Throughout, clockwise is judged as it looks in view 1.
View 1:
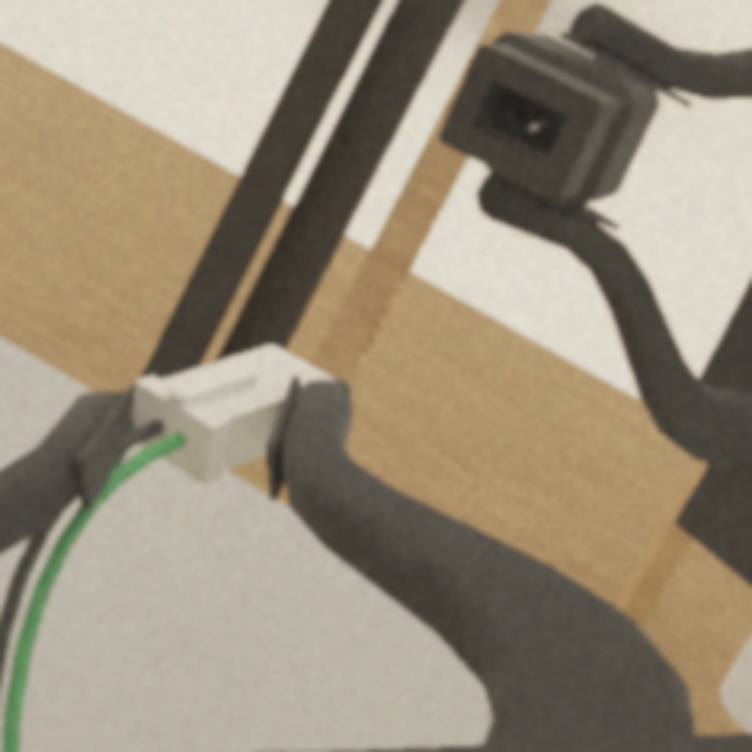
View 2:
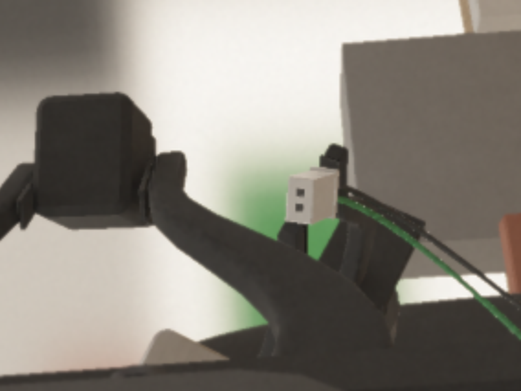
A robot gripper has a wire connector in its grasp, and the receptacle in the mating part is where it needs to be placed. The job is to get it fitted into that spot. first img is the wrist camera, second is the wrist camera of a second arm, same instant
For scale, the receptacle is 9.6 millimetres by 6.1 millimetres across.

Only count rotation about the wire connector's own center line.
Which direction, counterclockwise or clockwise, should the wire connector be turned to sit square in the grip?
Counterclockwise

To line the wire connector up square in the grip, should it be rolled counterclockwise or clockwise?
Counterclockwise
